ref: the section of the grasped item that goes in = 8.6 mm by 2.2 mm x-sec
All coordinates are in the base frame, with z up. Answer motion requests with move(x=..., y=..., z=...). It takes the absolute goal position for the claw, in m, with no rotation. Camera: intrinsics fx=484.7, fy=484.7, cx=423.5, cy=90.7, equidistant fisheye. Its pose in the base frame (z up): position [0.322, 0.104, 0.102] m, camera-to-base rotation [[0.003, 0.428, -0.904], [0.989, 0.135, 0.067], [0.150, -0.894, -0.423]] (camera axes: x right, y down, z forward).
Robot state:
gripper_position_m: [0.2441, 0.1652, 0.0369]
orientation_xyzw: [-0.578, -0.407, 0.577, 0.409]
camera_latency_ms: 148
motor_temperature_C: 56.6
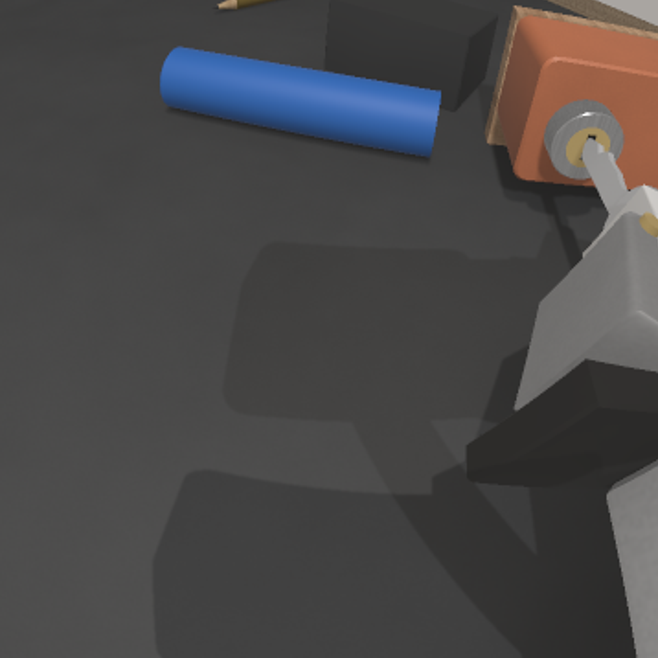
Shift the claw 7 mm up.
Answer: move(x=0.2441, y=0.1652, z=0.0439)

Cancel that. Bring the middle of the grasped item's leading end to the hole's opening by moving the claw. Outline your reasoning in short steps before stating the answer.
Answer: Now at [0.2441, 0.1652, 0.0369]
Move by [-0.0021, 0.0013, -0.0032]
x: 0.2441 - 0.0021 = 0.2420
y: 0.1652 + 0.0013 = 0.1665
z: 0.0369 - 0.0032 = 0.0337
Answer: move(x=0.2420, y=0.1665, z=0.0337)
